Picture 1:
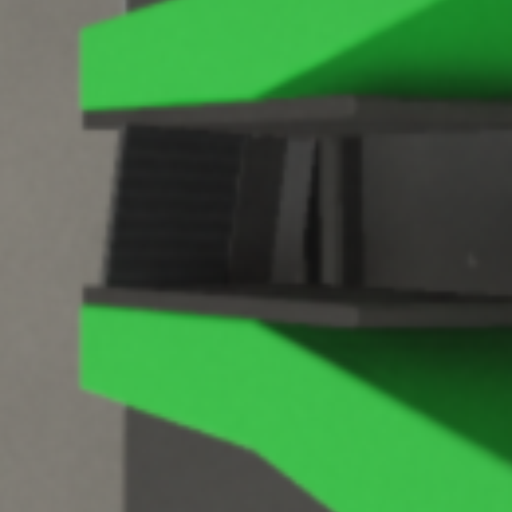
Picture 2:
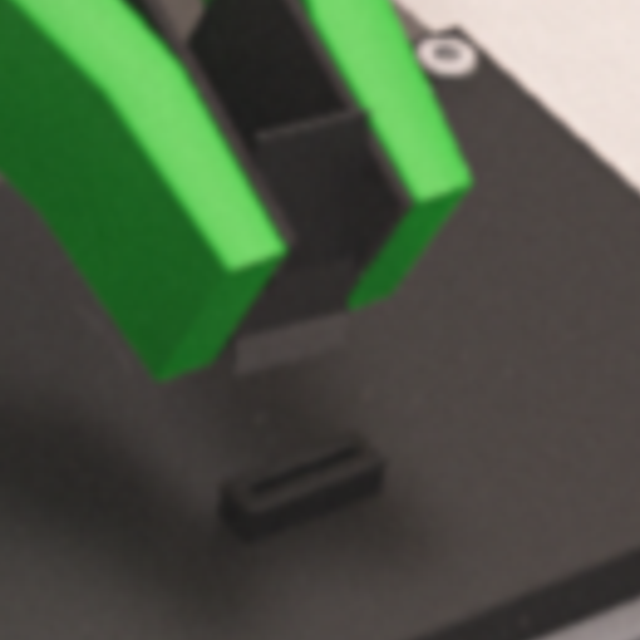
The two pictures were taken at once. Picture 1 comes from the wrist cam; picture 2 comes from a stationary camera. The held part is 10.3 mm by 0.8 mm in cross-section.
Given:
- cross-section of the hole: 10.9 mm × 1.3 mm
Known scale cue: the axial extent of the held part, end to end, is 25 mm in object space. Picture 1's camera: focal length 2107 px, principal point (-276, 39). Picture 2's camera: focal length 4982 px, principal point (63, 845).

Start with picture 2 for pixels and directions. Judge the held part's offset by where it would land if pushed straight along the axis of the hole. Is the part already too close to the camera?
No
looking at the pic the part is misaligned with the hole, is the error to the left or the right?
to the left
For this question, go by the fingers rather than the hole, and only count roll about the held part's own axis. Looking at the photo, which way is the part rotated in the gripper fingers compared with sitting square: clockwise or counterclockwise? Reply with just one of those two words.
clockwise
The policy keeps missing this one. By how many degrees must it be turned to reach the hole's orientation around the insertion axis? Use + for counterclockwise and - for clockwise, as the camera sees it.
8°
